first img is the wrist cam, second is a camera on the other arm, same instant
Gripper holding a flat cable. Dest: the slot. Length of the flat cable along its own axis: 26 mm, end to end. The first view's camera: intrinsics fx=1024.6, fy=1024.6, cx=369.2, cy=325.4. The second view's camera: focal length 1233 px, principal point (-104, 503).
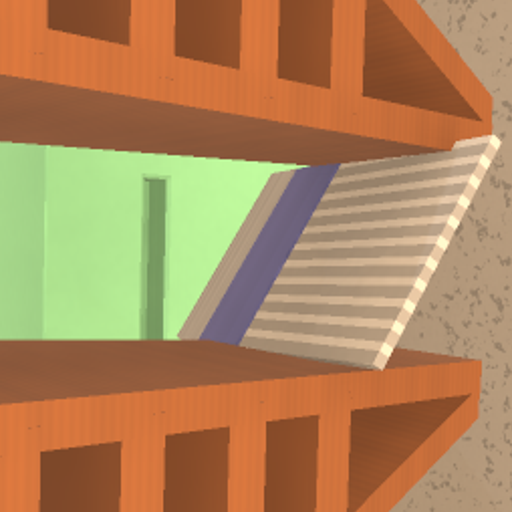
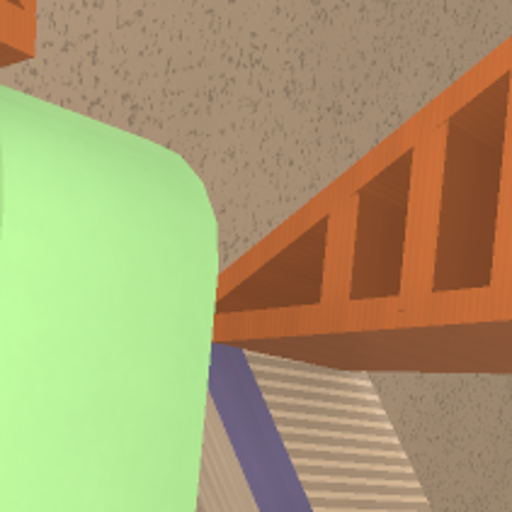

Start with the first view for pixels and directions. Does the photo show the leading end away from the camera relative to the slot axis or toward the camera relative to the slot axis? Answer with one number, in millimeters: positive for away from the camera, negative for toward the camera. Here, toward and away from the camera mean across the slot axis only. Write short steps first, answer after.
The first view: leading end at (231, 257), slot at (154, 271)
The second view: leading end at (178, 426), slot at (81, 432)
Let g be the gap along the axis, d the offset away from the first view's camera, and s the offset downward in the first view
s ≈ -1.5 mm
In the first view it looks 5.4 mm out along the axis: 0.38 g + 0.93 d + 0.02 s = 5.4
In the second view it looks 6.2 mm out along the axis: 0.69 g - 0.72 d + 0.09 s = 6.2
Solving: g = 10.7 mm, d = 1.5 mm
Answer: 1.5

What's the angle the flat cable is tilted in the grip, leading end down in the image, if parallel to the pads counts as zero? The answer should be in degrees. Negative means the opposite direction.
2

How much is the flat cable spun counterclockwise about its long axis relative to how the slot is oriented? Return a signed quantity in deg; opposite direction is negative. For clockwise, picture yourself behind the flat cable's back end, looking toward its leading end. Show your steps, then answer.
Across its leading end, its midline runs from (182, 340) to (277, 177)
Matched to the slot, that would run from (230, 353) to (232, 159)
So it's rolled about 31° clockwise
Answer: -31

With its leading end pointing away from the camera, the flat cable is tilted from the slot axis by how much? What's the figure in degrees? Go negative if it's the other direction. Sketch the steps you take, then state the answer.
Leading end at (231, 257)
20 mm back along its center line: (377, 251)
If it were straight, that would be at (385, 264)
The difference has a component of 8.4 px toward the camera
At about 14.38 px/mm, that's 8.4 / 14.38 = 0.6 mm
Its back end leans asin(0.6 / 20) = 2° that way, so its leading end points away from the camera
Answer: 2

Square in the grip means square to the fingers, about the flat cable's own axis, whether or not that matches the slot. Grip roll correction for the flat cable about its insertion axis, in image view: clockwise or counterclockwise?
counterclockwise

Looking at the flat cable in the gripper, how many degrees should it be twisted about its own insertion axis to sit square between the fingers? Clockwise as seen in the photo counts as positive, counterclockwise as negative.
-31°

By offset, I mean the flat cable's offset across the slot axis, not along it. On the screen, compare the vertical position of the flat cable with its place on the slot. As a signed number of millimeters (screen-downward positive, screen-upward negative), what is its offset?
-1.5 mm

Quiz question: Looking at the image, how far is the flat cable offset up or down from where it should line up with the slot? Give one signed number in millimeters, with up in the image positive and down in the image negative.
+1.5 mm

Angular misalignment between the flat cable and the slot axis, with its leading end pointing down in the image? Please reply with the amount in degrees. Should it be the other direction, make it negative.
2

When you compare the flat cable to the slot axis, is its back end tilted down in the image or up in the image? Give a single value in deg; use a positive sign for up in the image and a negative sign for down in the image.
2
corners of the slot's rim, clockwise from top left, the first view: (146, 177), (168, 179), (163, 362), (141, 363)
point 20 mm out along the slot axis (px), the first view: (271, 281)
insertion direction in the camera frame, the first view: [-0.56, -0.08, 0.83]
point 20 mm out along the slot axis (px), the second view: (279, 460)
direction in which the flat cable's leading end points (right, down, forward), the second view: [-0.80, -0.03, -0.60]
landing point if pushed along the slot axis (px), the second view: (64, 408)
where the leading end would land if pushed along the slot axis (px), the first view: (173, 254)

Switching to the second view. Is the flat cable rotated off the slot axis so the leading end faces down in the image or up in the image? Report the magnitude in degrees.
2 deg down

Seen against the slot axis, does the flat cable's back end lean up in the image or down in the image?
up
